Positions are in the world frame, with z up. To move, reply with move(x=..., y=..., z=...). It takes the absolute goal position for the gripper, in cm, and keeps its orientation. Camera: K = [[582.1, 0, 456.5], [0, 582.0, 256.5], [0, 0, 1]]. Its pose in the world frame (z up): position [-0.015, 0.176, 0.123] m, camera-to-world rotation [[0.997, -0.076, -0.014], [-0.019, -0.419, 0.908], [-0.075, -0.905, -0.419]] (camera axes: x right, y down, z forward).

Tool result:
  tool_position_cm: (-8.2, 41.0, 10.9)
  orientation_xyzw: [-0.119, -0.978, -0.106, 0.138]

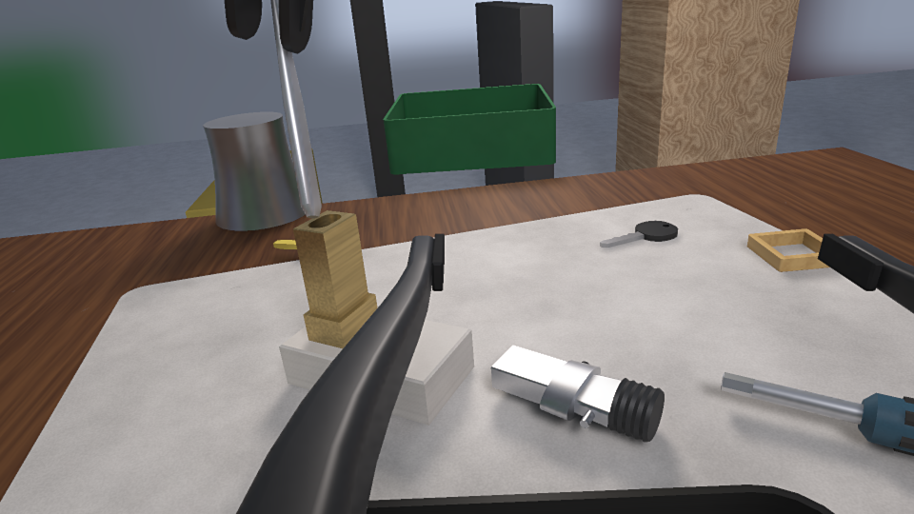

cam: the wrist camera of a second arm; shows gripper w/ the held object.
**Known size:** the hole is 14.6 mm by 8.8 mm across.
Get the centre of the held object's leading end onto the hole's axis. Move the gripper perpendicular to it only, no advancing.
move(x=-8.0, y=41.7, z=10.9)
